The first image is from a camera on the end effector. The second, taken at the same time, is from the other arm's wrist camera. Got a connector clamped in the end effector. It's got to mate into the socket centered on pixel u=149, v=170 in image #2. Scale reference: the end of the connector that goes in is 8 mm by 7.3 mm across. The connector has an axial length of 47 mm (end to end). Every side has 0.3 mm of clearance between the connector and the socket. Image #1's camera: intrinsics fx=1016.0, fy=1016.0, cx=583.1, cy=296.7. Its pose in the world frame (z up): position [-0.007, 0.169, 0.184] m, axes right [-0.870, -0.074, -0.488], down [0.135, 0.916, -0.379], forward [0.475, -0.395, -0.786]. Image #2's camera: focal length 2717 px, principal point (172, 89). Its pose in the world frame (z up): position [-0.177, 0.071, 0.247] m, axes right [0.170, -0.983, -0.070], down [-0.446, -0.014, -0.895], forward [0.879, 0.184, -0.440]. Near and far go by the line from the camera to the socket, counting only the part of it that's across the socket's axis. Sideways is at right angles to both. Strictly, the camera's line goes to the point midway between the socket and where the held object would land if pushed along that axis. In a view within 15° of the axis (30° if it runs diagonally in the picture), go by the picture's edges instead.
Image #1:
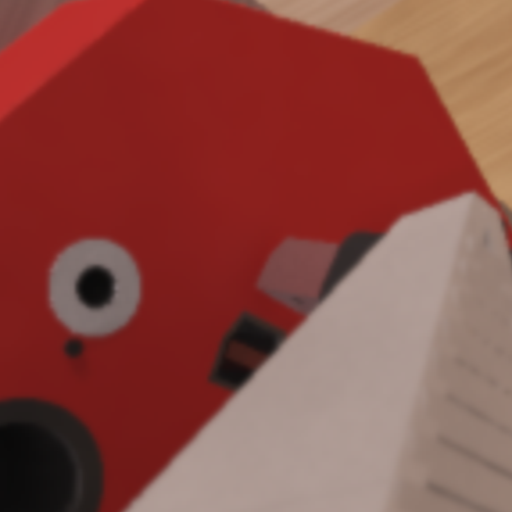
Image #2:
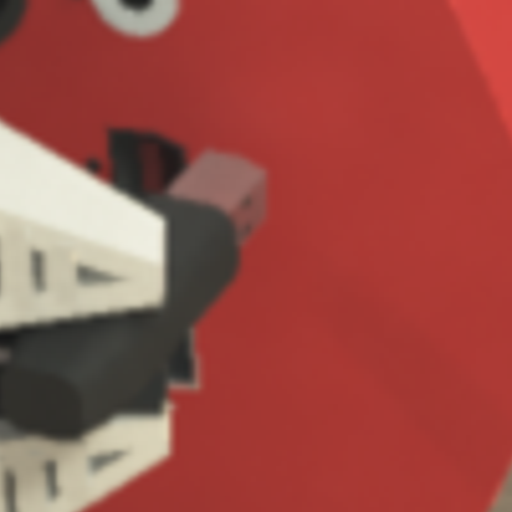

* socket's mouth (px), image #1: (252, 357)
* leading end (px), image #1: (289, 274)
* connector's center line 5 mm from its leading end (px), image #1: (316, 278)
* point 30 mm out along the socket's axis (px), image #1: (441, 372)
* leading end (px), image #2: (237, 187)
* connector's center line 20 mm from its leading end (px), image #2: (159, 273)
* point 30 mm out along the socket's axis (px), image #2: (49, 304)
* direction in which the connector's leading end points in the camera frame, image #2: [0.43, -0.43, 0.80]
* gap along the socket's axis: 1.6 mm
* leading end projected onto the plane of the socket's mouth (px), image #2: (242, 180)
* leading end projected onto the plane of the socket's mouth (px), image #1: (280, 273)
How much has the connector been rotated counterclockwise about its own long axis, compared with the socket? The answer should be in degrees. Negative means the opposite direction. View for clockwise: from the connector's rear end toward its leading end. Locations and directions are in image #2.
-2
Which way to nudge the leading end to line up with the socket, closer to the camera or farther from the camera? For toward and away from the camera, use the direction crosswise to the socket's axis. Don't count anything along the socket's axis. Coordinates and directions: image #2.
farther
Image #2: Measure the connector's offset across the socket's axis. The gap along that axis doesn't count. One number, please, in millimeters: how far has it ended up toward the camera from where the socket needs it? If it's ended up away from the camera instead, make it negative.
+6.3 mm
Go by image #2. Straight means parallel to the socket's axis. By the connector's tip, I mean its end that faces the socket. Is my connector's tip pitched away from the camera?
No.
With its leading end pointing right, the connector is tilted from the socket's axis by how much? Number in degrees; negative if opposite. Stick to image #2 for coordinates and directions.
5
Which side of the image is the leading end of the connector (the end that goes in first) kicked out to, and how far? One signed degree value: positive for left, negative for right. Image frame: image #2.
-5°
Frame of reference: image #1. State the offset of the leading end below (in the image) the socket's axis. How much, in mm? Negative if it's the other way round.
-10.5
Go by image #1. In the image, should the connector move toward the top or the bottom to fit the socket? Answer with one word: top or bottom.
bottom
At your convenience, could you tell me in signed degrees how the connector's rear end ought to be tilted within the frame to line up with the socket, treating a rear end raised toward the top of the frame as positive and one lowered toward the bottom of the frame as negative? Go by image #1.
+6°
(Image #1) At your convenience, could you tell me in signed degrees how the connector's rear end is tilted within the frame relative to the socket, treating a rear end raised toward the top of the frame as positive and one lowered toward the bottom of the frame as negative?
-6°
